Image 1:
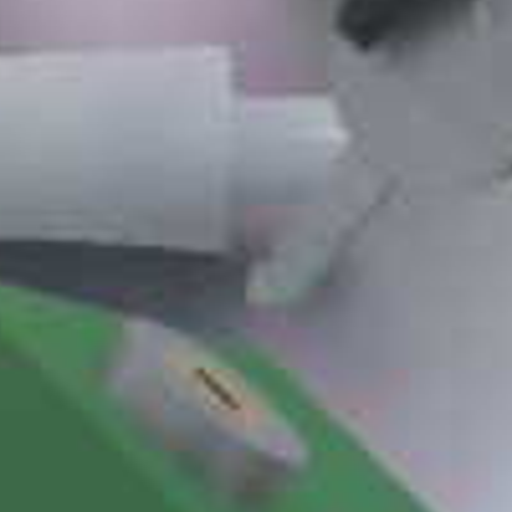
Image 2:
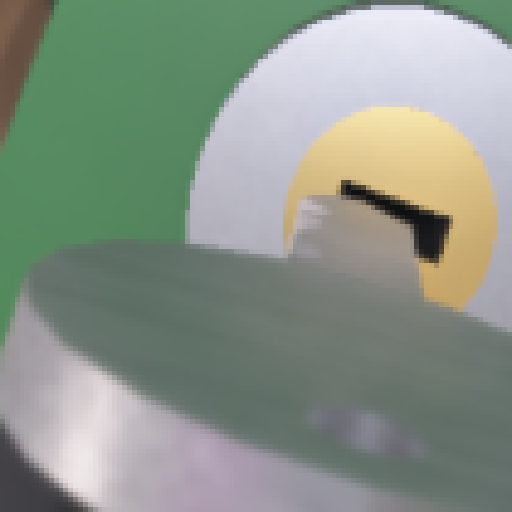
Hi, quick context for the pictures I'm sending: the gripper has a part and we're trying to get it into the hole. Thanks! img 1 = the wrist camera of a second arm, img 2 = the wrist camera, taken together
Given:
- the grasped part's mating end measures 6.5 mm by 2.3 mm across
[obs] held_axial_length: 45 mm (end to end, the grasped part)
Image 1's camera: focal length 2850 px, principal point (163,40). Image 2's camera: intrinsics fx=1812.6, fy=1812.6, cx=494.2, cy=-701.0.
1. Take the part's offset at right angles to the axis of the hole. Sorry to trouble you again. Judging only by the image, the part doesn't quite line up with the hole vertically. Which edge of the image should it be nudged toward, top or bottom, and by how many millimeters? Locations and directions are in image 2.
Bottom, 2 mm
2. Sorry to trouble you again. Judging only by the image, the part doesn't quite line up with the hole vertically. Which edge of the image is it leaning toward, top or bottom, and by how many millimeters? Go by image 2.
Top, 2 mm
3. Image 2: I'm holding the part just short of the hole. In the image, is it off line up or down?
up
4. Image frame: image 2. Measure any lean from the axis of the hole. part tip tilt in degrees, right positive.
-2
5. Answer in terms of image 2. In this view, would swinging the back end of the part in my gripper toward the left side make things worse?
No
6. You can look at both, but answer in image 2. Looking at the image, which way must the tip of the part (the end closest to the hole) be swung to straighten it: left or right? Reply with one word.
right
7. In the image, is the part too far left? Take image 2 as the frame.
Yes
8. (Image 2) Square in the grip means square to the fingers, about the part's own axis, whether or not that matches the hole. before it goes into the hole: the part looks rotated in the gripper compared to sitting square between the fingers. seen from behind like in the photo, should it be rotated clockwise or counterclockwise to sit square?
counterclockwise
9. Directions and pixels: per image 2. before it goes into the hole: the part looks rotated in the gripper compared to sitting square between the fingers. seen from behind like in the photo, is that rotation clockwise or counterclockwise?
clockwise
